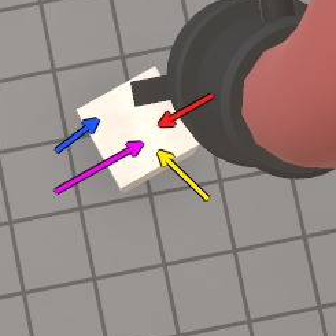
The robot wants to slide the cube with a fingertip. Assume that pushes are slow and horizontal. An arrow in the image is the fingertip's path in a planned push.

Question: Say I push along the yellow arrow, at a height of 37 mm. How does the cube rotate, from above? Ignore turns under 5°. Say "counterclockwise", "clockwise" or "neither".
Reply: neither
